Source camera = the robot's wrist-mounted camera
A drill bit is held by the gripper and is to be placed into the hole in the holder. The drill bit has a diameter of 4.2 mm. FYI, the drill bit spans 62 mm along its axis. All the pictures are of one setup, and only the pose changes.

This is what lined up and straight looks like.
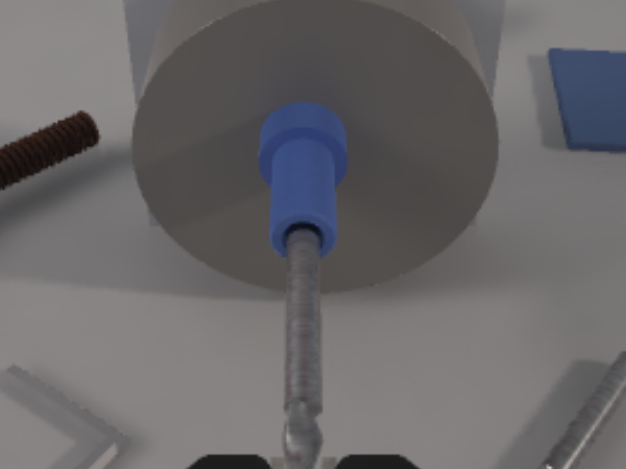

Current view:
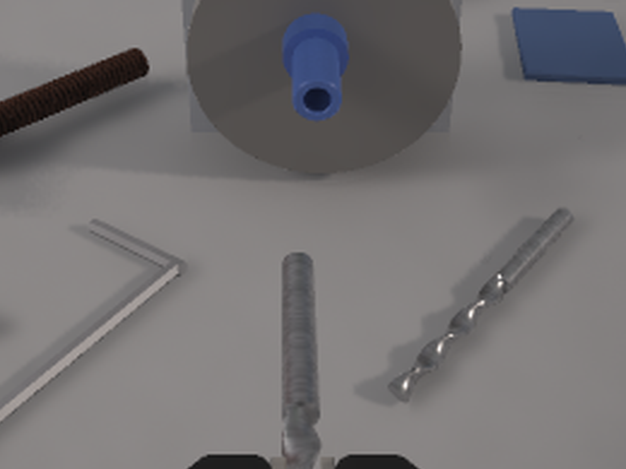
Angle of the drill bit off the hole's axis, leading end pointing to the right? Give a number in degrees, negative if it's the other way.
-1
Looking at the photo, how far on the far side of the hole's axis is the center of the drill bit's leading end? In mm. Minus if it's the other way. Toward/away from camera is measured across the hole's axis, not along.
-5.7
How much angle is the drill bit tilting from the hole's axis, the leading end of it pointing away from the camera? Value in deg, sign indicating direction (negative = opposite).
4

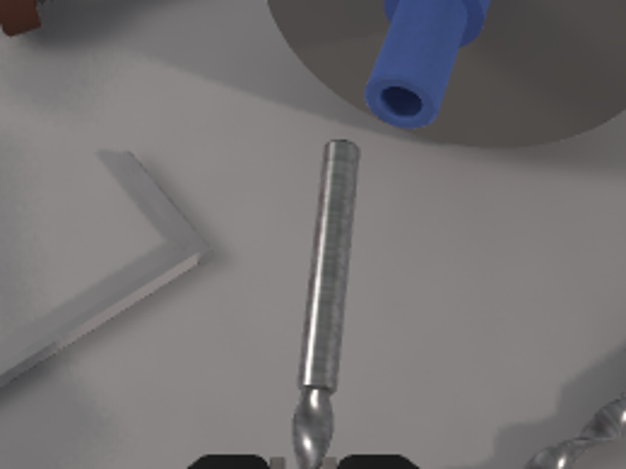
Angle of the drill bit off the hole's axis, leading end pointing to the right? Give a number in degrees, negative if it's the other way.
-14
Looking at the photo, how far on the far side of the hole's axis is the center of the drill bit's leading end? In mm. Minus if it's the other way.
2.5
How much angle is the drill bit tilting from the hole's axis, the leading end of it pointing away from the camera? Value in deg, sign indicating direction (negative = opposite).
-14

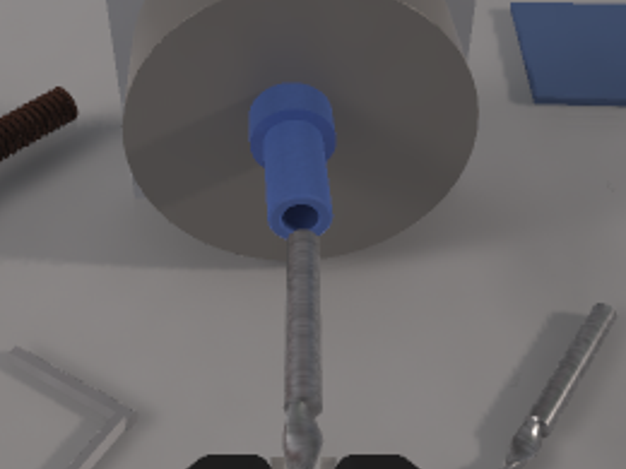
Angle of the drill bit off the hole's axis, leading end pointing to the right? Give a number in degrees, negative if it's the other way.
4
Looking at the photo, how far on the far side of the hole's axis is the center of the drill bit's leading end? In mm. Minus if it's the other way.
-1.6
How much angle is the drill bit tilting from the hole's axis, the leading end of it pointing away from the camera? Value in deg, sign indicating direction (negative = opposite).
4
